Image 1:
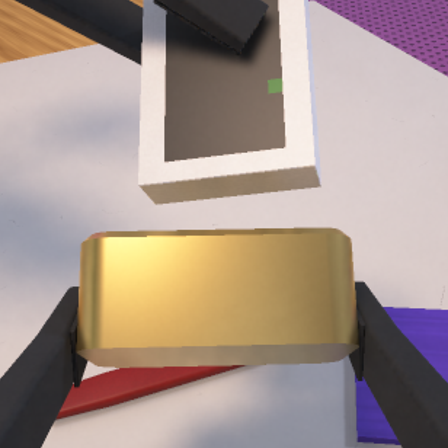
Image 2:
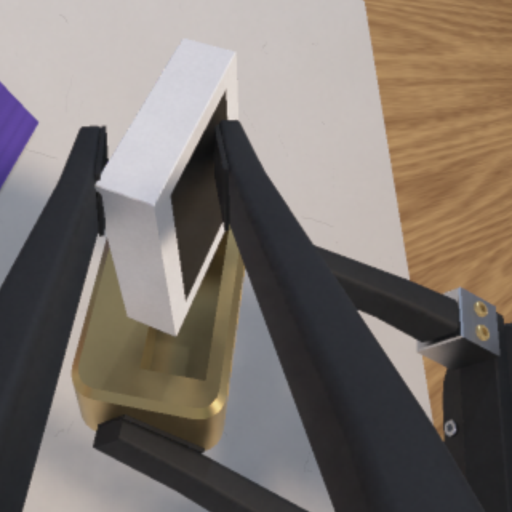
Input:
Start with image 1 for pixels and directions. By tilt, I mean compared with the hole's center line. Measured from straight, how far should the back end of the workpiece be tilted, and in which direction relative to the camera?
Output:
4°, toward the camera
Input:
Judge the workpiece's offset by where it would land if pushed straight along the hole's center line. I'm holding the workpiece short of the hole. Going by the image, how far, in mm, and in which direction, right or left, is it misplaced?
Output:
2.2 mm, right
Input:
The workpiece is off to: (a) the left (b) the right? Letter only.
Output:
b
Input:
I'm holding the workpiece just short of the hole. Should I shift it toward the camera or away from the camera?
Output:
I should shift it toward the camera.
